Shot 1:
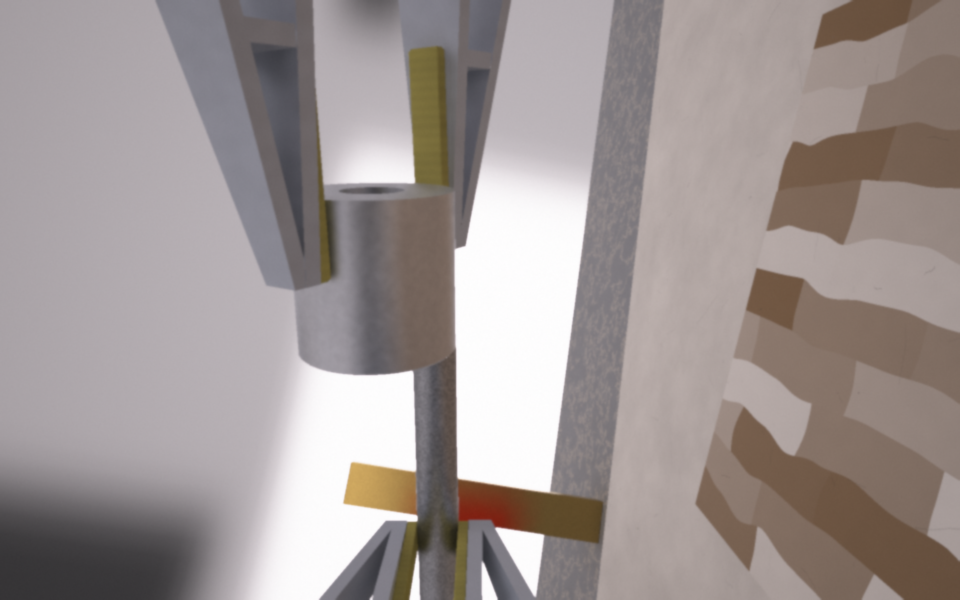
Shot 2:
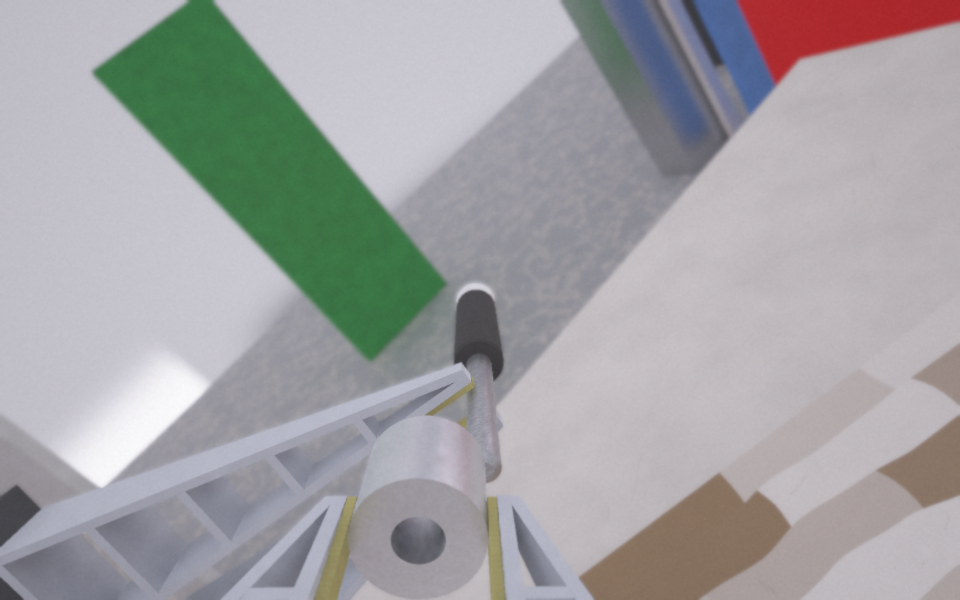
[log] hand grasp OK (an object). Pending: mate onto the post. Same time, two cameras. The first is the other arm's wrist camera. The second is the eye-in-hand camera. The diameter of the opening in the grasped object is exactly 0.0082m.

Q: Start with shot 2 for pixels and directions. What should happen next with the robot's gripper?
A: Shift the object 10.3 mm right and 1.0 mm away from the camera. Then push it straight on.
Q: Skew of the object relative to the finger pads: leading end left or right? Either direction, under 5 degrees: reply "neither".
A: neither
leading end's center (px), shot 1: (378,347)
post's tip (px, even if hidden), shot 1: (434,335)
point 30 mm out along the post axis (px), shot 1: (429,120)
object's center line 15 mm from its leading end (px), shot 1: (373,236)
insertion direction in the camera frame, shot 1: [0.00, 0.96, 0.27]
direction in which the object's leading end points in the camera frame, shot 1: [0.00, 0.96, 0.27]
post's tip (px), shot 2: (484,471)
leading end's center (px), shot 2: (427,467)
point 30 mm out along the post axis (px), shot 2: (490,586)
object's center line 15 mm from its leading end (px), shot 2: (421,517)
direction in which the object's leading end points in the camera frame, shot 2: [-0.02, -0.27, 0.96]
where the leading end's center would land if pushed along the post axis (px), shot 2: (427,465)
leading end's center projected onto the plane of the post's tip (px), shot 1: (378,353)
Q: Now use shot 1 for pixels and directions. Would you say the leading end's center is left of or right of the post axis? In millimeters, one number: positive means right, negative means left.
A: -7.7
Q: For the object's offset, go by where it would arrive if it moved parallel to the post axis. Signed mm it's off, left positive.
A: 7.7 mm
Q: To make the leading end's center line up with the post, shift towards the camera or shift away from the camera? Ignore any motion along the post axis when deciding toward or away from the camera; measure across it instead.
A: away
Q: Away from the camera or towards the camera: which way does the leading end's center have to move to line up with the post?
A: away
